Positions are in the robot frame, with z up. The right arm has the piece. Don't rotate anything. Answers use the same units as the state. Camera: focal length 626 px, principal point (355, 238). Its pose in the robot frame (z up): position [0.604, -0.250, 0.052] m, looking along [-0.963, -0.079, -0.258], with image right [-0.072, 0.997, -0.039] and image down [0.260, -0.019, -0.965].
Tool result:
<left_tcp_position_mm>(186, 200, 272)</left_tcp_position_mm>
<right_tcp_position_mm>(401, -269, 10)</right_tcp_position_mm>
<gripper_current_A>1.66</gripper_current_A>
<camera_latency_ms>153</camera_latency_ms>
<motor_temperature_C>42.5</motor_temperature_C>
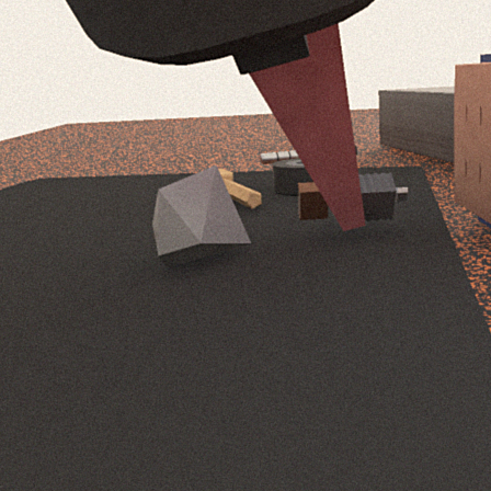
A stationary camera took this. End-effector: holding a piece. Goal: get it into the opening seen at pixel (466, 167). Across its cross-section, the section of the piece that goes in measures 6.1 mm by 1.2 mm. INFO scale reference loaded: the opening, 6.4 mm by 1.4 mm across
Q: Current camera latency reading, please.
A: 153 ms
